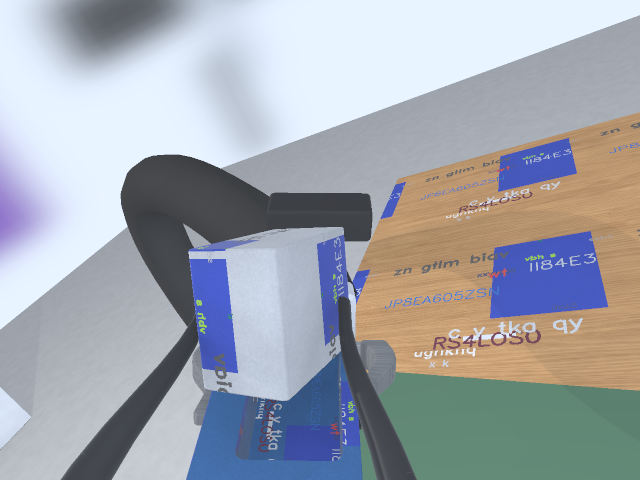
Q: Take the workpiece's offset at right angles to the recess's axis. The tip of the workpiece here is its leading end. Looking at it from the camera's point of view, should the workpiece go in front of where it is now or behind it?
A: front

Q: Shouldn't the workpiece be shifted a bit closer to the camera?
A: Yes

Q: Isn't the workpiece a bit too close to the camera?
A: No

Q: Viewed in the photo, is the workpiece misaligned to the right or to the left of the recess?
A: Left

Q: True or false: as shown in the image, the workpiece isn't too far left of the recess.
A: False

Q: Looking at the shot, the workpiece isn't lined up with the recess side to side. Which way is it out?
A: Left

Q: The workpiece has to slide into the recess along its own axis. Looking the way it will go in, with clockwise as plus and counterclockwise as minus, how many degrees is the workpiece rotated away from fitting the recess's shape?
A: +23°

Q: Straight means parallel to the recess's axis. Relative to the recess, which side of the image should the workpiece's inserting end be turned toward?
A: Left

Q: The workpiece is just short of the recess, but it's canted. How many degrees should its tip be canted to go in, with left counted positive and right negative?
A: +3°

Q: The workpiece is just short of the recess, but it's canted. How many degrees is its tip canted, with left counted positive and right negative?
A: -3°

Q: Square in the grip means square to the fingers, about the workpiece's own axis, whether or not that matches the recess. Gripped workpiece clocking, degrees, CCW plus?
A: -26°

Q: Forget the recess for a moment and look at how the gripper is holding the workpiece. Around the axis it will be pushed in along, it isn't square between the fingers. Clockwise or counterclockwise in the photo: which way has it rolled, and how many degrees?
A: clockwise, 26 degrees

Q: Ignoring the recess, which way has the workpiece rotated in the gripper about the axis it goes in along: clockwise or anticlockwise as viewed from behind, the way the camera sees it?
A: clockwise

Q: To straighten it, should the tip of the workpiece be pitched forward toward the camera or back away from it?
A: The tip should be pitched back away from the camera.

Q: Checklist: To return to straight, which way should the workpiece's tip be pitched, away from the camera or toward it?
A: The tip should be pitched 23° away from the camera.

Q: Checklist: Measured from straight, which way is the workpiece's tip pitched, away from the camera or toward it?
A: The tip is pitched 23° toward the camera.
